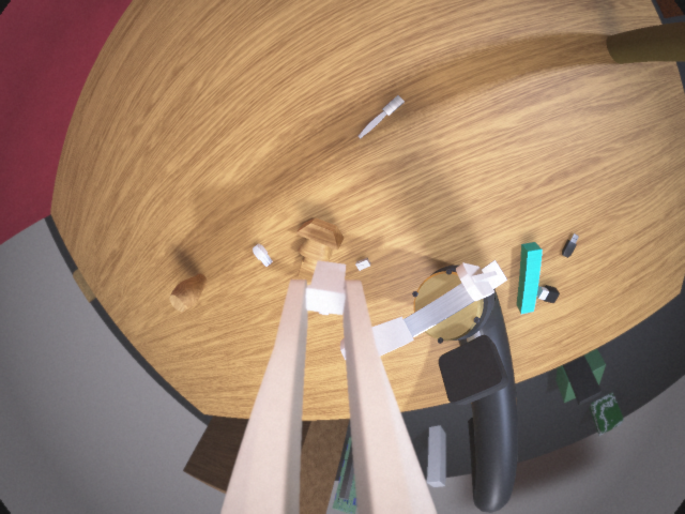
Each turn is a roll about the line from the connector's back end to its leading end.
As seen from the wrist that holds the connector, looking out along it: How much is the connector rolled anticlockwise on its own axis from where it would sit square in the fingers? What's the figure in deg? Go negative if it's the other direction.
-4
